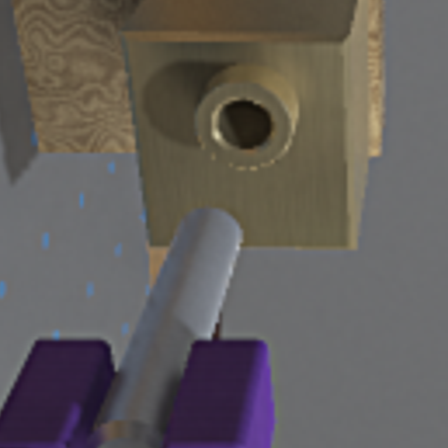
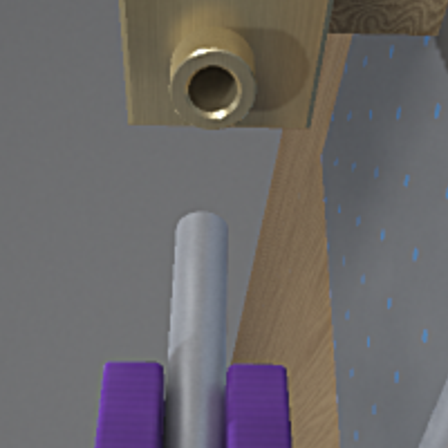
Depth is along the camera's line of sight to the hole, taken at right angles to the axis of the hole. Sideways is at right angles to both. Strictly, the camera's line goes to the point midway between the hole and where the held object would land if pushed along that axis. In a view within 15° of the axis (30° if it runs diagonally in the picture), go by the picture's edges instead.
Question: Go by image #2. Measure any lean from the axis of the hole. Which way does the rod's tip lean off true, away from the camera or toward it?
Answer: Toward
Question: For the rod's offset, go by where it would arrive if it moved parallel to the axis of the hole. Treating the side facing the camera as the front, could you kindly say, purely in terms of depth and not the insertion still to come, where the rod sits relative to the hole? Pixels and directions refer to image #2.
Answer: Behind it
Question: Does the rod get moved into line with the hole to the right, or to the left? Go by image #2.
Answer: right
